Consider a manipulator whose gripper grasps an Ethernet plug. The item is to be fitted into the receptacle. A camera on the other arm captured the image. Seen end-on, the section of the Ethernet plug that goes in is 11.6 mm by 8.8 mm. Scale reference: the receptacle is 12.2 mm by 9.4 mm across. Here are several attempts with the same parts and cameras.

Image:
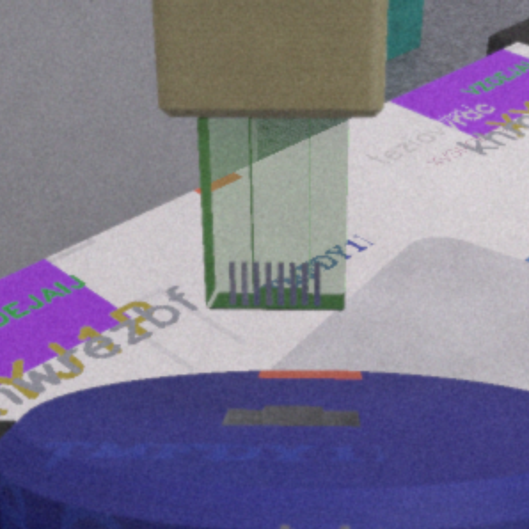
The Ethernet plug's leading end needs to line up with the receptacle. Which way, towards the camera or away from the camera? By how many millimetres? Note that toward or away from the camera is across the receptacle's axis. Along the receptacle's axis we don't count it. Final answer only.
1 mm away
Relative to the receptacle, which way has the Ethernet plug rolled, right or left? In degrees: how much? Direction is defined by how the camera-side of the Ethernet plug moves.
2 degrees left
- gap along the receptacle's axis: 10 mm

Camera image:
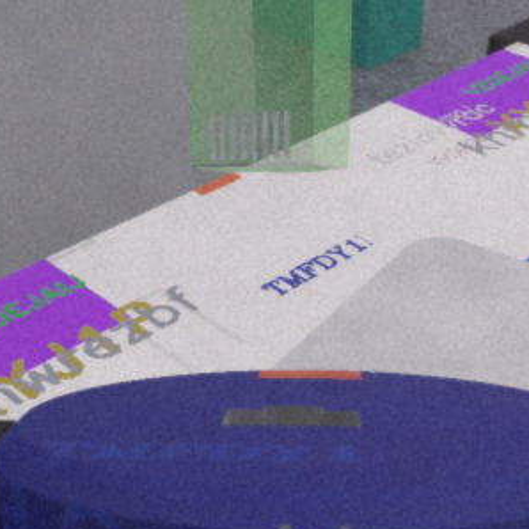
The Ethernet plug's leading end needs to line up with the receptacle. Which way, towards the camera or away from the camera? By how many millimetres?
0 mm
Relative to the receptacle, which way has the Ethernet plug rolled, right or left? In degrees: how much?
27 degrees left
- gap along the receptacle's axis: 21 mm

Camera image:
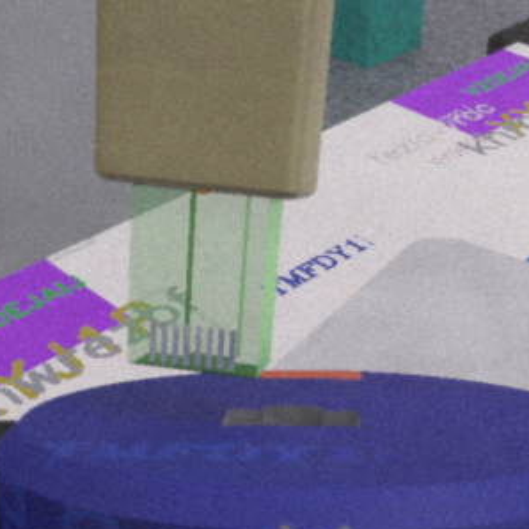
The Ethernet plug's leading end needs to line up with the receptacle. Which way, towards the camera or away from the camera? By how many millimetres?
1 mm towards
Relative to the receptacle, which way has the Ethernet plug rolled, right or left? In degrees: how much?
7 degrees left
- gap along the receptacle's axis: 5 mm
